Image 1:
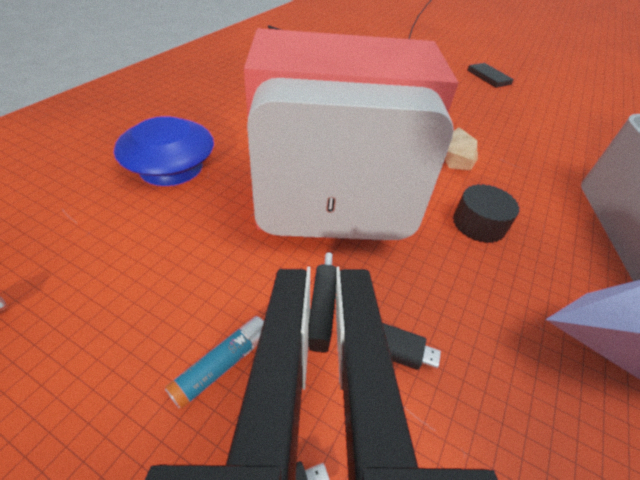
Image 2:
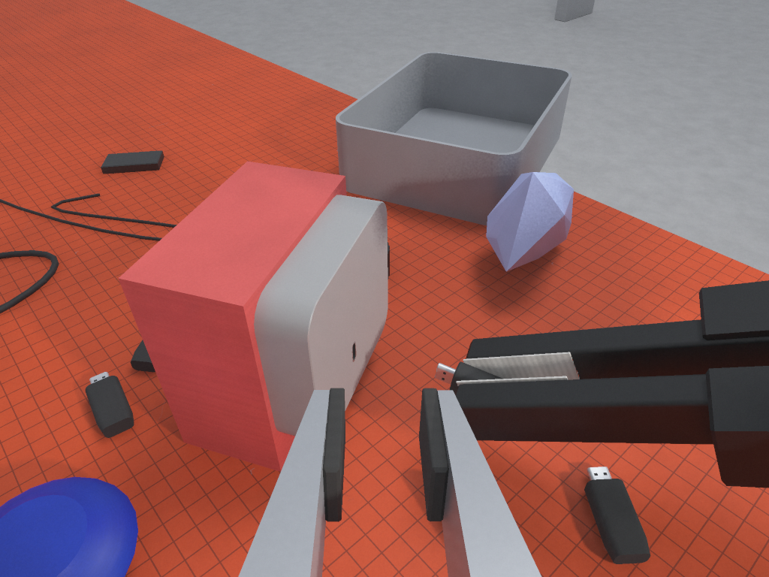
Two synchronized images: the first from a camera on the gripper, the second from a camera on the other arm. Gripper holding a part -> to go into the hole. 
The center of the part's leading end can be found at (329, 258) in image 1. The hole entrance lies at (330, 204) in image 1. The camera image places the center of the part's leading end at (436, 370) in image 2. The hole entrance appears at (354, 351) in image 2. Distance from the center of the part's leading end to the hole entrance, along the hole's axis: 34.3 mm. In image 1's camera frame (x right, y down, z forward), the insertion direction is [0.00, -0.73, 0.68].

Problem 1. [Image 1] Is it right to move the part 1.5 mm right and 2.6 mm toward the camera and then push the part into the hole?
Not yet. That move goes the wrong way. Swing the part's back end 7 deg right and 6 deg toward the camera, pivoting on its leading end. Turn it 4 deg clockwise, as seen from its back end. Shift the part 1.5 mm right and 2.6 mm away from the camera. Then slide it straight in.
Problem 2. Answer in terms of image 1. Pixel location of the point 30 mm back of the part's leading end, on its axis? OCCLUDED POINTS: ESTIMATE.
(320, 331)
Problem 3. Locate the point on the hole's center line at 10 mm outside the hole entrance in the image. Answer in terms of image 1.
(331, 220)
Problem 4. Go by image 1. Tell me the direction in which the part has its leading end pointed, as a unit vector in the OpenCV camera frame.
[0.11, -0.80, 0.59]
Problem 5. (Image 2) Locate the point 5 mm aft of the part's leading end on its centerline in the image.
(449, 375)
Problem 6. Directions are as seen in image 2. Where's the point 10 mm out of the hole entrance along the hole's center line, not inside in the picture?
(377, 357)
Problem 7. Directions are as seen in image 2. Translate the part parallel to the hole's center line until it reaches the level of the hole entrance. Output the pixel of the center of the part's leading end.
(352, 350)
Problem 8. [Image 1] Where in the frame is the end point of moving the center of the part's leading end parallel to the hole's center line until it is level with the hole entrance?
(327, 200)
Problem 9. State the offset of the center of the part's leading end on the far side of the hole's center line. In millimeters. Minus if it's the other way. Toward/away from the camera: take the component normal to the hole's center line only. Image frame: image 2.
-3.0
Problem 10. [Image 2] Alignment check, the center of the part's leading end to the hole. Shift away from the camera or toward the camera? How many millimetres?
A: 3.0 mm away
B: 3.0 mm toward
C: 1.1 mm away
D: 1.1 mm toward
A
